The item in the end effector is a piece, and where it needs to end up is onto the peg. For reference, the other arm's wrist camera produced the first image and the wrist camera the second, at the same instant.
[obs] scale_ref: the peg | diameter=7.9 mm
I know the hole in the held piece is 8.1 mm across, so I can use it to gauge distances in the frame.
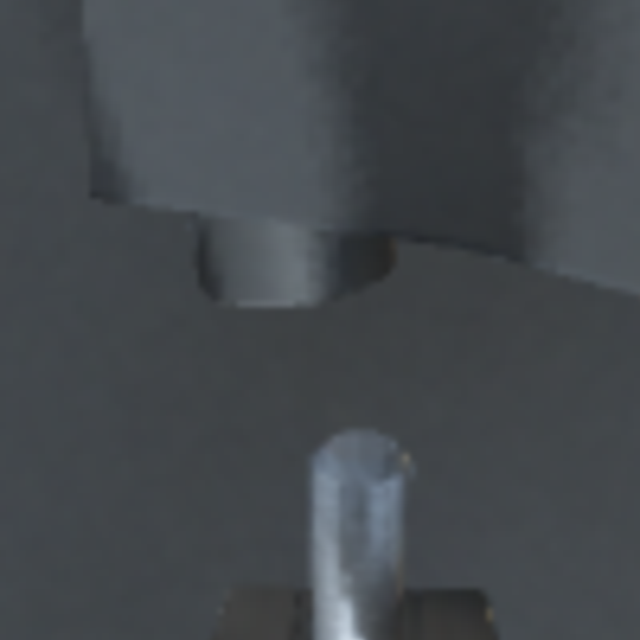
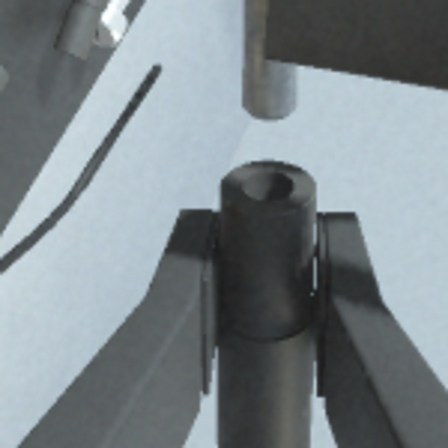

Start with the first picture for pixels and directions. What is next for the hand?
Swing the piece's rear end 8.1 deg right and 2.5 deg towards the camera, pivoting on its leading end. Move the piece 5 mm right and 1 mm towards the camera. Then guide it straight on.

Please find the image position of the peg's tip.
(361,446)

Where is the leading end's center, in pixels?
(299,273)

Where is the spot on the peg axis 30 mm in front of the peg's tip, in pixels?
(368,71)

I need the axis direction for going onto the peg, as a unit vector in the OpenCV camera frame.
[-0.03, 0.94, 0.35]

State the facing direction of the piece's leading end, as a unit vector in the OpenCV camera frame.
[0.11, 0.94, 0.32]

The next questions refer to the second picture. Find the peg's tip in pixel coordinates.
(269,113)

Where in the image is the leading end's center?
(268,185)

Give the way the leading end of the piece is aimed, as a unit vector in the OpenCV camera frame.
[0.03, -0.91, -0.42]

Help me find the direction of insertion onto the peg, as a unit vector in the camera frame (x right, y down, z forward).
[0.02, -0.96, -0.28]

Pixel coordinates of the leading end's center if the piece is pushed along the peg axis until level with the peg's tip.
(269,101)

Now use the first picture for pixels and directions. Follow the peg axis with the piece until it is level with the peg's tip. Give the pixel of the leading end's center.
(298,438)
